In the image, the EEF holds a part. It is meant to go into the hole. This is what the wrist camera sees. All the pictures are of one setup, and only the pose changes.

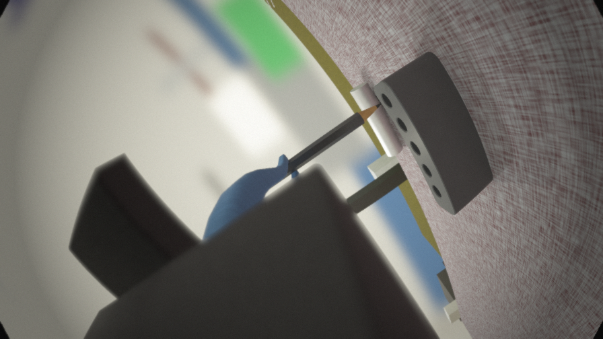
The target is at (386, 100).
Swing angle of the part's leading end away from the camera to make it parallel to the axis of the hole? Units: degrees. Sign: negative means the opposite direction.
0
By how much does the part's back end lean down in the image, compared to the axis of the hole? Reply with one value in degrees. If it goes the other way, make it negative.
0
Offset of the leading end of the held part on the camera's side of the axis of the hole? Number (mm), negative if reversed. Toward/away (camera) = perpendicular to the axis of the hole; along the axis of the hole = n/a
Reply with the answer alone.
5.8
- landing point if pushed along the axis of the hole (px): (388, 98)
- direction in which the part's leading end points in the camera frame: [0.81, -0.56, -0.17]

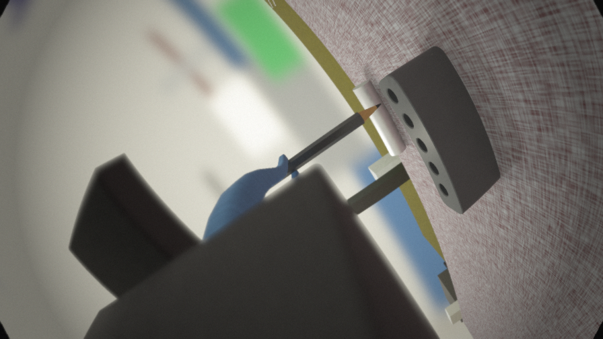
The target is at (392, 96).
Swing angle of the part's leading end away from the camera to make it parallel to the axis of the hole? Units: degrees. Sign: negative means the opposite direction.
0
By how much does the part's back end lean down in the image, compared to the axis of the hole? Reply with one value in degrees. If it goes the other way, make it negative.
0
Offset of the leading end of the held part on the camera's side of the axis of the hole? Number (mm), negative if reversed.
0.0
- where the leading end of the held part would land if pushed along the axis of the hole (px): (392, 96)
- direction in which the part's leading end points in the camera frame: [0.81, -0.56, -0.17]

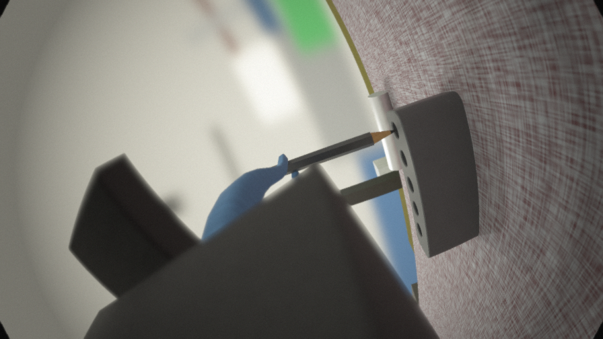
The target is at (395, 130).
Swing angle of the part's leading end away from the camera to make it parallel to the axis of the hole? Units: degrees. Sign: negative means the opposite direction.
0
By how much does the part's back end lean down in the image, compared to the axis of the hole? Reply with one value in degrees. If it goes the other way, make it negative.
-1
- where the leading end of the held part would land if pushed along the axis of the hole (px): (396, 130)
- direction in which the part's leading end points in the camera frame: [0.92, -0.32, -0.23]

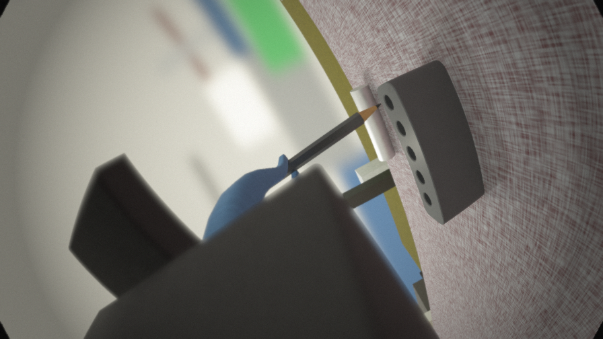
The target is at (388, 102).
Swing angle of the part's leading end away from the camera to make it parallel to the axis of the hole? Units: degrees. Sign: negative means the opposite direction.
2
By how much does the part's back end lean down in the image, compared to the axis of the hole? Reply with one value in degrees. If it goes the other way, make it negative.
7
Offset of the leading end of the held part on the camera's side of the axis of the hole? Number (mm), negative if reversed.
4.7
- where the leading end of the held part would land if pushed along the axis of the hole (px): (389, 99)
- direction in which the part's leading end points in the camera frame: [0.81, -0.56, -0.17]

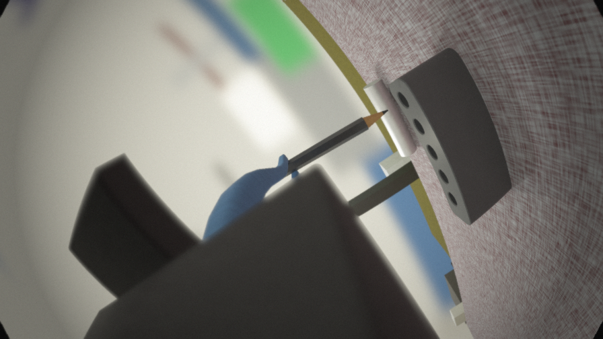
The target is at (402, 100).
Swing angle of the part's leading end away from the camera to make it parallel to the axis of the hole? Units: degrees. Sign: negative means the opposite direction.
2
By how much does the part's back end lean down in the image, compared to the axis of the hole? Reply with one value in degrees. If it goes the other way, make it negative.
-4
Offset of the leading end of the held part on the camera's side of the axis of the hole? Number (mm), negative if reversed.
0.0
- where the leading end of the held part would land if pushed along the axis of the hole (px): (402, 100)
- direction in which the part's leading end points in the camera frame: [0.84, -0.48, -0.27]

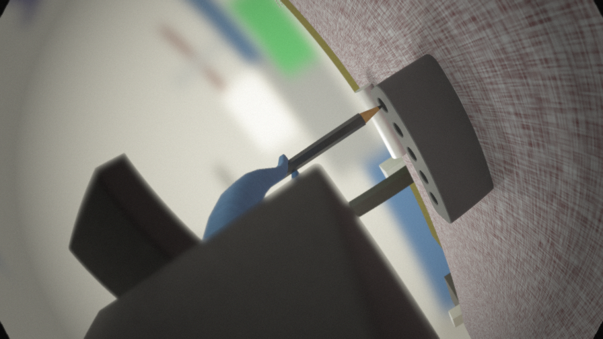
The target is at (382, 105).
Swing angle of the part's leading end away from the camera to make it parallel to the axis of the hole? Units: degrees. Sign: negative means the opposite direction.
0
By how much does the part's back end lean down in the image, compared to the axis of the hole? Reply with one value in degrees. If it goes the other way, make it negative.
0
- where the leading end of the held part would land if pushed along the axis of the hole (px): (384, 103)
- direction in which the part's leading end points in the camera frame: [0.81, -0.54, -0.22]

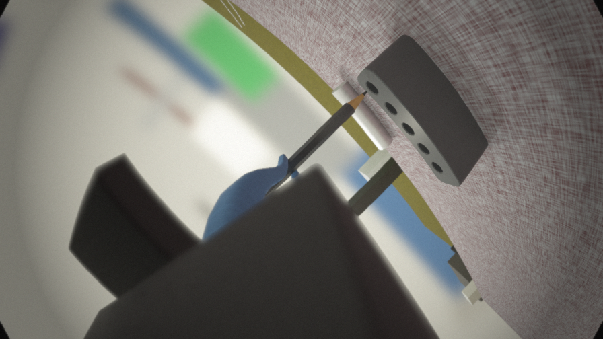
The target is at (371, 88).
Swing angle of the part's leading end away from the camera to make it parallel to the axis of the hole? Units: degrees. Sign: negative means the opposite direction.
0
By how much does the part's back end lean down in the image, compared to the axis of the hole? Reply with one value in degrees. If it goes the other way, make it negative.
0
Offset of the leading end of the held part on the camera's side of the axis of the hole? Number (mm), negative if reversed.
3.1
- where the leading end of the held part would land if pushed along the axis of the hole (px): (372, 86)
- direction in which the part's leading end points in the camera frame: [0.71, -0.70, -0.09]

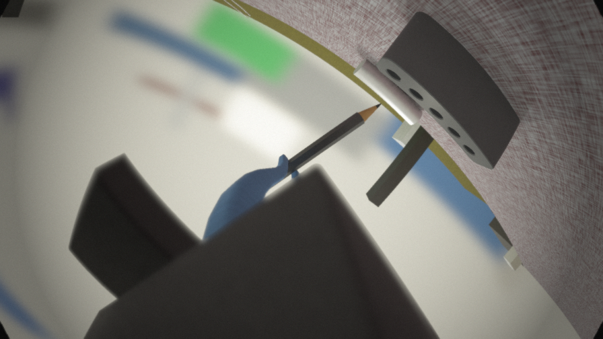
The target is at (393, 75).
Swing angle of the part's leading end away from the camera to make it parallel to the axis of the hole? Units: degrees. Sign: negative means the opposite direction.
-8
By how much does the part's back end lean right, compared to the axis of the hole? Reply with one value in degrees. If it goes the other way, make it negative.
-17
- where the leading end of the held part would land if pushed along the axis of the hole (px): (398, 80)
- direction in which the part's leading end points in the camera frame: [0.81, -0.56, -0.17]
